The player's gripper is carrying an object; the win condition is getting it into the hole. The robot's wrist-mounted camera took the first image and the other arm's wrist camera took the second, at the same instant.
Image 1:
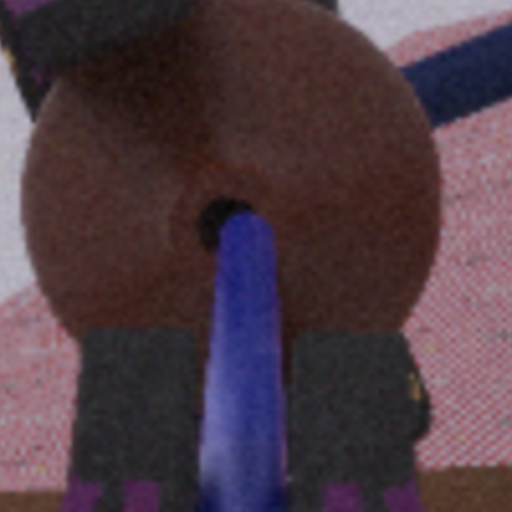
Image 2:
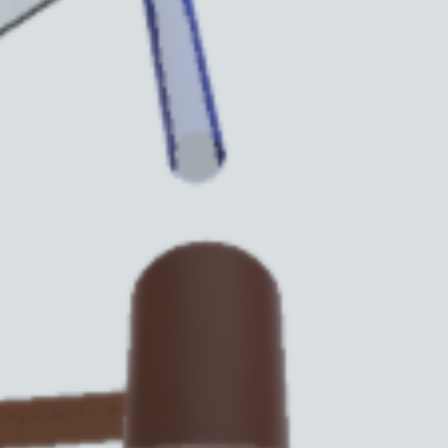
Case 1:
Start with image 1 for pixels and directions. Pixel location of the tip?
[247, 240]
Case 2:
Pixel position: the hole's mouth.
[228, 227]
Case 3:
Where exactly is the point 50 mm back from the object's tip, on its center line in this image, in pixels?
[245, 324]
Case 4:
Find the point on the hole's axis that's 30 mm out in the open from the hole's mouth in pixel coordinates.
[225, 242]
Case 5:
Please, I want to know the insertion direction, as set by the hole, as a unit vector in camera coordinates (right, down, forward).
[0.00, -0.18, 0.98]
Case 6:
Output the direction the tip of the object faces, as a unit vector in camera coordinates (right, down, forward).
[0.00, -0.27, 0.96]
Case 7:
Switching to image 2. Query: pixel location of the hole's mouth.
[206, 308]
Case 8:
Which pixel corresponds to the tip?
[196, 157]
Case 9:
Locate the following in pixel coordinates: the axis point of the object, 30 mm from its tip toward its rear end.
[175, 43]
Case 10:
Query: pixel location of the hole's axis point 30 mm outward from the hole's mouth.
[206, 155]
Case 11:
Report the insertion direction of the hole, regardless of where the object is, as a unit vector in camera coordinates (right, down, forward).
[0.00, 0.62, -0.78]
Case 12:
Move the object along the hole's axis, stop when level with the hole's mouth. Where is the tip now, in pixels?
[195, 288]
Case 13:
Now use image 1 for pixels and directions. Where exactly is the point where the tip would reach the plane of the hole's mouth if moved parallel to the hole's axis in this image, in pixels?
[247, 228]
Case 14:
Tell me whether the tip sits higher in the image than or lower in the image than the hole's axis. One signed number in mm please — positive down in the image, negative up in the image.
0.1
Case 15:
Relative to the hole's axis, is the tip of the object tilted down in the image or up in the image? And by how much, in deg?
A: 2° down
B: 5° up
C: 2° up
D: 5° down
B
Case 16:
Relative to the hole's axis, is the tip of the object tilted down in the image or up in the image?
Up
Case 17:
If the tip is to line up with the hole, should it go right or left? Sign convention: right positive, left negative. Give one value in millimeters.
-2.2
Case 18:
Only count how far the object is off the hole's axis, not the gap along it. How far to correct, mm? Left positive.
2.2 mm
